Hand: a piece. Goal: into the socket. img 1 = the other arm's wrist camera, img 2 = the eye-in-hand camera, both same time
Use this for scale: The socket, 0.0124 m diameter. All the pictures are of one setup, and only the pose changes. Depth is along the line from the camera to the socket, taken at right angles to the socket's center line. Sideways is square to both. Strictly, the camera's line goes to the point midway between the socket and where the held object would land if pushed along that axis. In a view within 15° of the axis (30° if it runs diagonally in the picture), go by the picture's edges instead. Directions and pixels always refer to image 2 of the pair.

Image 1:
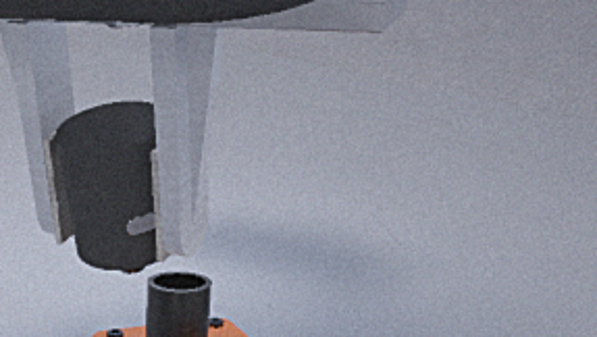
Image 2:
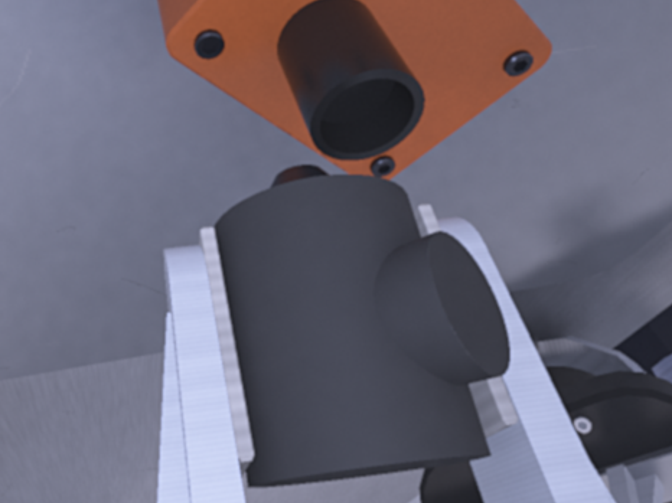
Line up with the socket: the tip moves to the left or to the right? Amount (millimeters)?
11.0 mm right
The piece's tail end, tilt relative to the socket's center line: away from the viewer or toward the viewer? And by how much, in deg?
14 deg away
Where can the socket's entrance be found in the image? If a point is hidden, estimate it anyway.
[367, 118]

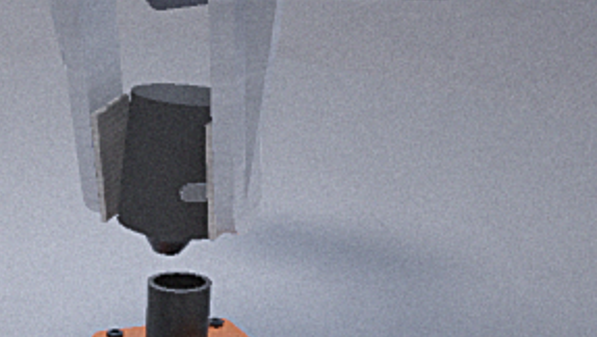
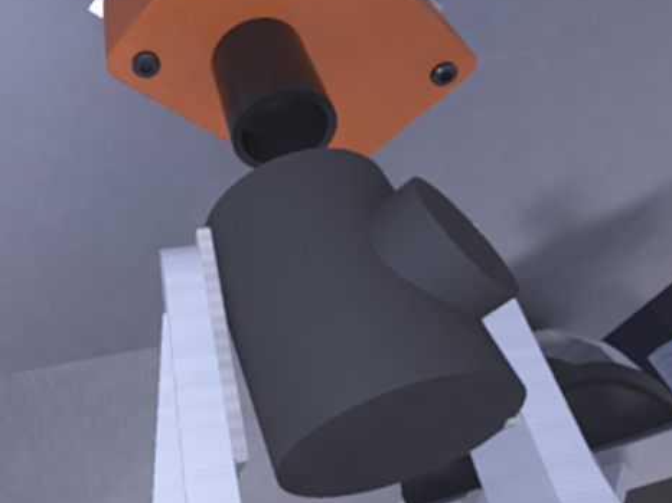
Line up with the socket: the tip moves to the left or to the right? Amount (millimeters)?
3.1 mm right
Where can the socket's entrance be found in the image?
[284, 132]

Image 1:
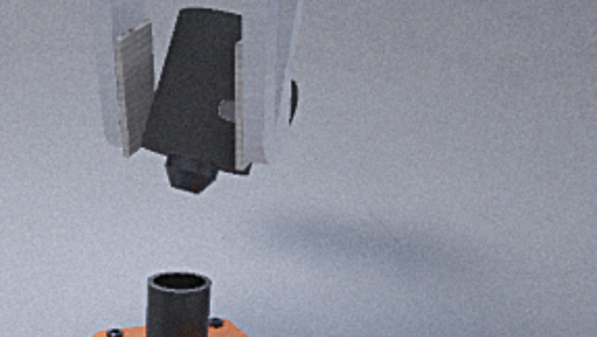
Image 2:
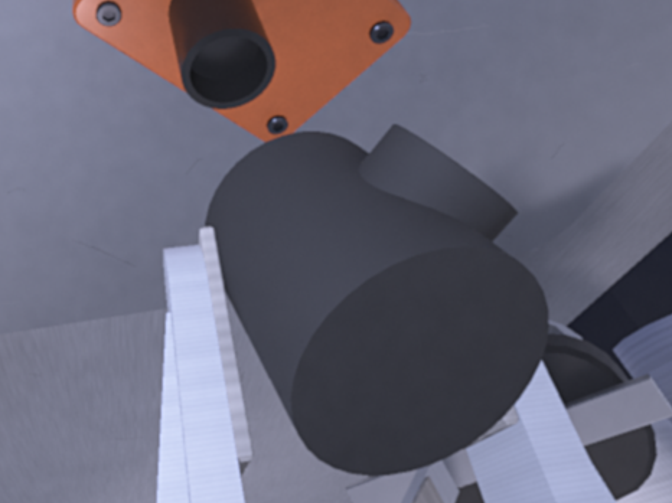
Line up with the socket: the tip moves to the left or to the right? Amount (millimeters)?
1.2 mm left
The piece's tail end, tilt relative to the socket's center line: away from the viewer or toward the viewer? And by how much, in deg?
18 deg toward
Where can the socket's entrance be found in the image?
[228, 71]

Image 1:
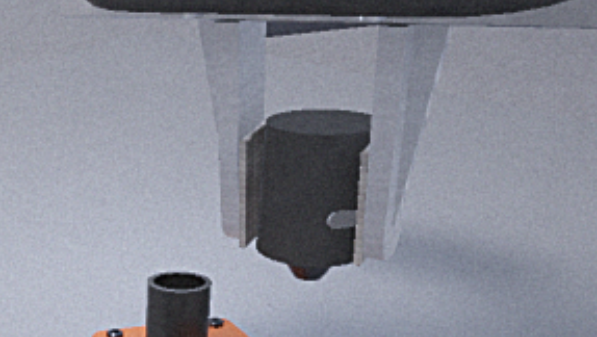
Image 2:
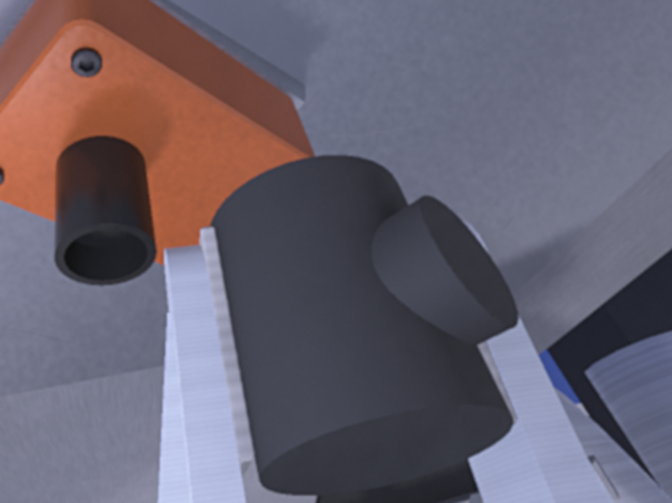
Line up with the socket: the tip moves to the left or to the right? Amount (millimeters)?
27.4 mm left
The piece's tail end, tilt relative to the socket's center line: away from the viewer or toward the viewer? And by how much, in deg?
3 deg away
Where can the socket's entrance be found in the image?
[106, 256]
